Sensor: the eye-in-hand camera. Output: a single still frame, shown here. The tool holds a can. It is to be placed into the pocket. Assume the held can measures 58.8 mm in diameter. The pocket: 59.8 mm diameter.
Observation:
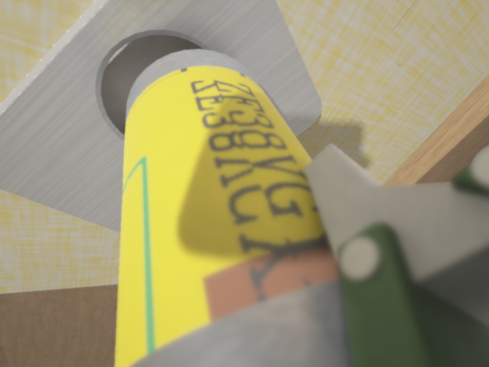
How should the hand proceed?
Swing the can's rear end 4° toward the viewer, pivoting on its leading end. Shift the can 0.0109 m to the left. Then push it straight in.
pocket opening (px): [171, 103]
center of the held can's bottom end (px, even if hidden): [199, 117]
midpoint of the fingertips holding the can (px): [249, 253]
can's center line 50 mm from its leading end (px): [226, 204]
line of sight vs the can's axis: 33°
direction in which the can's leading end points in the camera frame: [-0.30, -0.71, 0.64]
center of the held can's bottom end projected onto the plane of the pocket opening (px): [193, 99]
